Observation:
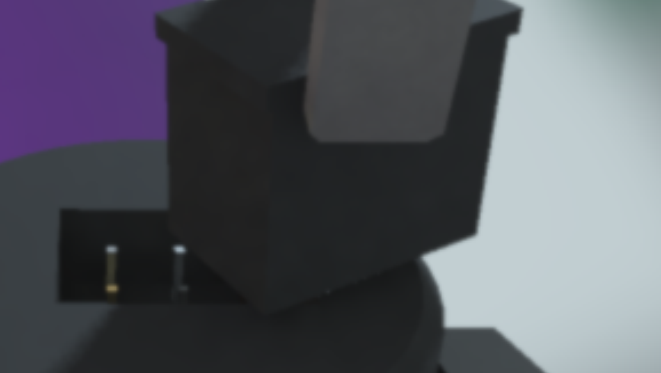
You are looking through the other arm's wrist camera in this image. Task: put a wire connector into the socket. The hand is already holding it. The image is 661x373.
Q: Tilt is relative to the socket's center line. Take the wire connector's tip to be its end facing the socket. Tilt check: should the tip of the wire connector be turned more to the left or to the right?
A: left

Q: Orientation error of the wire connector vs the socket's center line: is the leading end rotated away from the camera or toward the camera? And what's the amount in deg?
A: Away, 1°

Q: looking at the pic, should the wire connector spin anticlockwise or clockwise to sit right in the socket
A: clockwise

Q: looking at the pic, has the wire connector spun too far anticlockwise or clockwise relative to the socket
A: anticlockwise

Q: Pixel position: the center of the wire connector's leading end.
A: (320, 235)

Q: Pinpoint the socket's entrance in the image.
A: (182, 253)

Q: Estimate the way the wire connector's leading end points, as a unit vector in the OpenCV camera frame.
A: [0.06, 0.79, 0.61]

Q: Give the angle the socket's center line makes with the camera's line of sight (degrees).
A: 57°

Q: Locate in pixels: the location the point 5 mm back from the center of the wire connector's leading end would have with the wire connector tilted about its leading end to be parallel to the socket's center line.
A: (327, 183)

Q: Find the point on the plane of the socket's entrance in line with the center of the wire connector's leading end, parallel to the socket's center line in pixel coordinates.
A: (317, 253)
